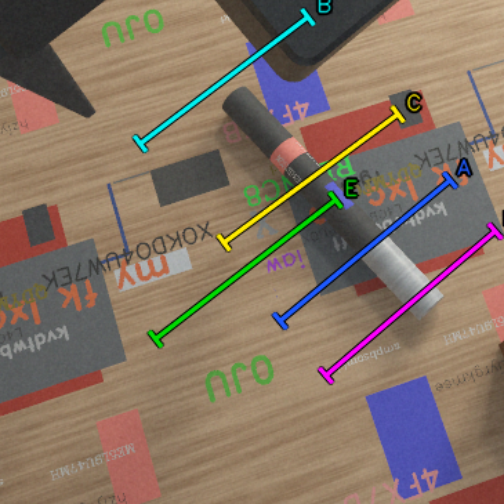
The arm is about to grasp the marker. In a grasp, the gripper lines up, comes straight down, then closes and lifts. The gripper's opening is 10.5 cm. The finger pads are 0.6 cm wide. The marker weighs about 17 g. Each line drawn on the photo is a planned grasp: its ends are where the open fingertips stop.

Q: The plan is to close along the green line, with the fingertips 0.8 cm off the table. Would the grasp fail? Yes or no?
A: Yes
